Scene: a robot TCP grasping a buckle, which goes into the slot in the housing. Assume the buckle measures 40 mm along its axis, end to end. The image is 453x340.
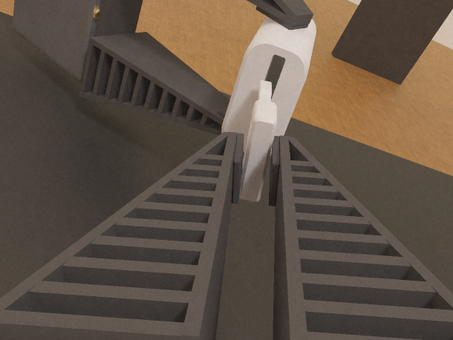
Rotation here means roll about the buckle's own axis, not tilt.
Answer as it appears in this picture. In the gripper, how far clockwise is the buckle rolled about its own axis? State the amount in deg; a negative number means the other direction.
7
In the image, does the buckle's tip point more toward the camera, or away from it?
away
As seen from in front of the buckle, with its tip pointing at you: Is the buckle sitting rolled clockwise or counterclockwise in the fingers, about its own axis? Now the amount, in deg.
counterclockwise, 7°
